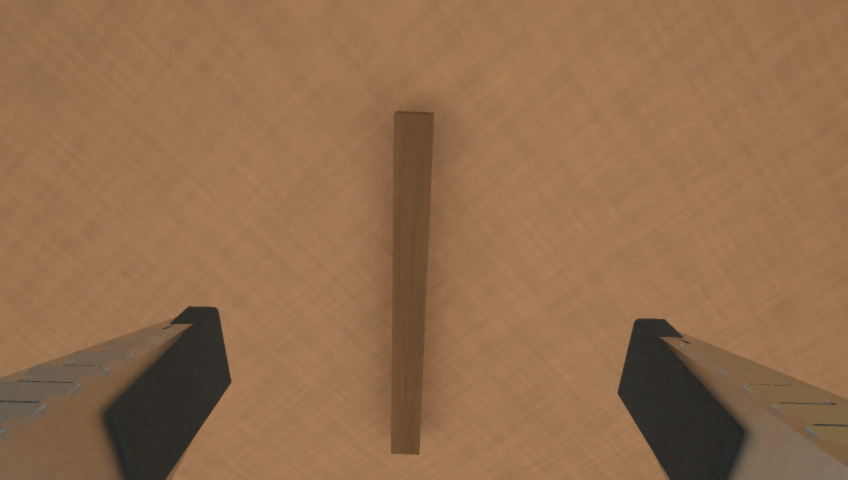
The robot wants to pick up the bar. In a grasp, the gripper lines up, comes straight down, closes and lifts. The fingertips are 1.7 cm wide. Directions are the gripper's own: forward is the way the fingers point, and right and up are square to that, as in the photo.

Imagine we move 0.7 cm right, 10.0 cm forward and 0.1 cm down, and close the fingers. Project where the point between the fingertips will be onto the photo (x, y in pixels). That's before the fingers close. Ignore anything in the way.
(442, 218)

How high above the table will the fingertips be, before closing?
2.9 cm

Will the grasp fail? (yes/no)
yes

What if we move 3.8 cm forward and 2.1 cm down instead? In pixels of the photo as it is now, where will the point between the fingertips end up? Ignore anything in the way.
(424, 335)

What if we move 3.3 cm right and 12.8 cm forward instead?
(492, 201)

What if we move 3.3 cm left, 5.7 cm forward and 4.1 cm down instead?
(340, 348)

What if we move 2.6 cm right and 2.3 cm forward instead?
(522, 301)
